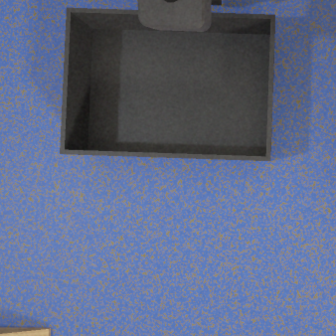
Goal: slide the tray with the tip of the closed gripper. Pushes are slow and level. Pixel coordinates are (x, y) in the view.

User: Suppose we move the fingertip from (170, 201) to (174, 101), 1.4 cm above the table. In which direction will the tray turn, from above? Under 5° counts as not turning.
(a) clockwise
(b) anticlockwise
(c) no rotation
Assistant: c
